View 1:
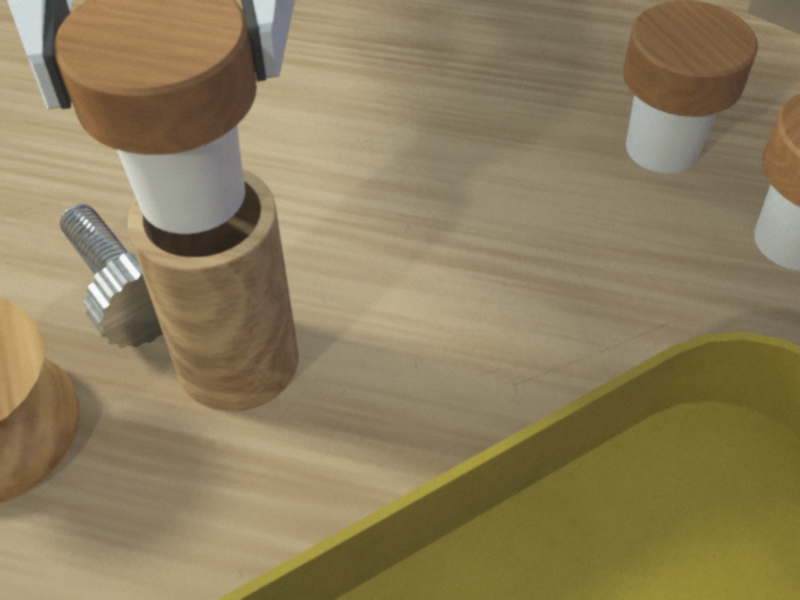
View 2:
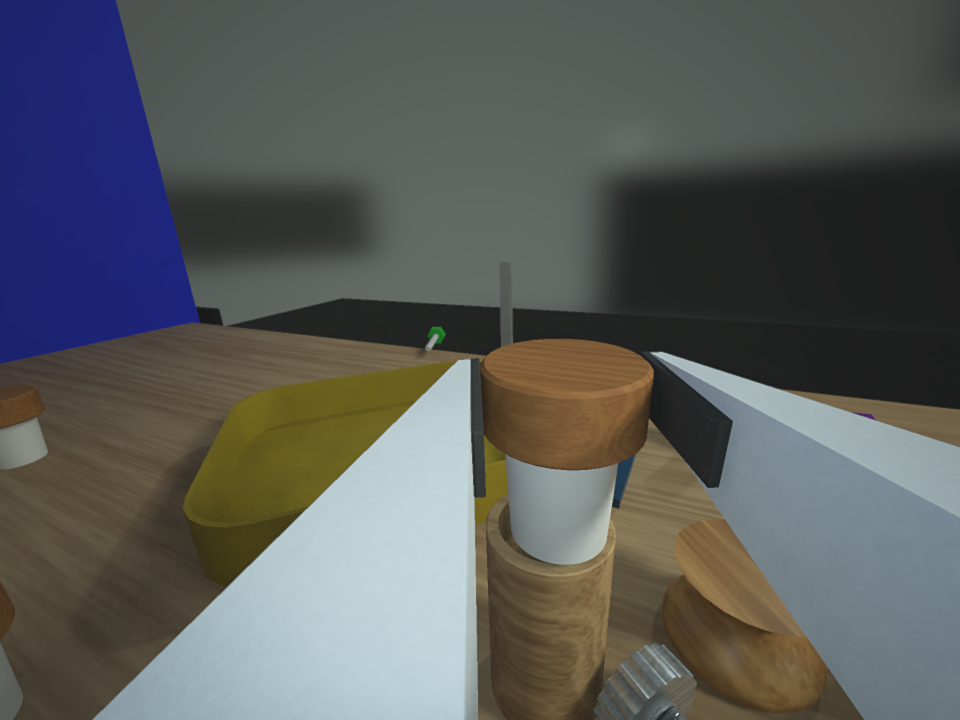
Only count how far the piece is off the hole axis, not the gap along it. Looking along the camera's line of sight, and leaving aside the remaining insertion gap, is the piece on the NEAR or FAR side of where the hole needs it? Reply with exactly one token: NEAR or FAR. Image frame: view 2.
NEAR
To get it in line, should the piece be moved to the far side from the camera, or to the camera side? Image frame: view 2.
To the far side from the camera, 3.9 mm.
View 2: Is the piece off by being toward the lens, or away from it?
Toward the lens, 3.9 mm.
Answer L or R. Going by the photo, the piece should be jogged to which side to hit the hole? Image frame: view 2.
L
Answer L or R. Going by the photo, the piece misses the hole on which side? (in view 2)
R
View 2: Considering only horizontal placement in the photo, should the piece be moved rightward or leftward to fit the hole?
It should be moved leftward.
